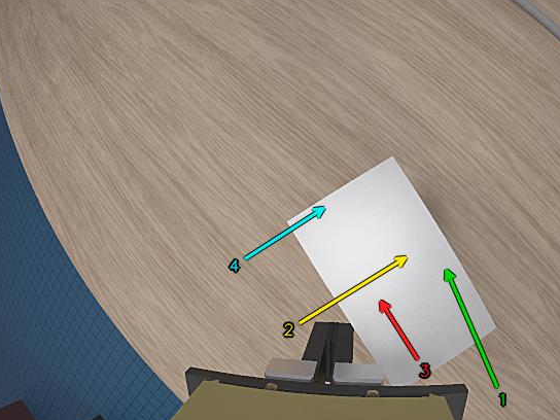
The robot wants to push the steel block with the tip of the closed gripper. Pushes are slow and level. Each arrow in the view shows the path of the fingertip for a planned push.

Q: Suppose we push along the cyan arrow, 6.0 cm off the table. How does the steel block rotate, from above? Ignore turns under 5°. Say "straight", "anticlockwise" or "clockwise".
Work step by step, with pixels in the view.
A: The push goes from (245, 258) to (323, 208).
In the view, it goes mostly right.
The center of mass is at (387, 271). Projected to the push's height, it's at (391, 274).
The push's line passes above the center of mass.
Pushing right, above the center of mass, turns it clockwise.
Answer: clockwise
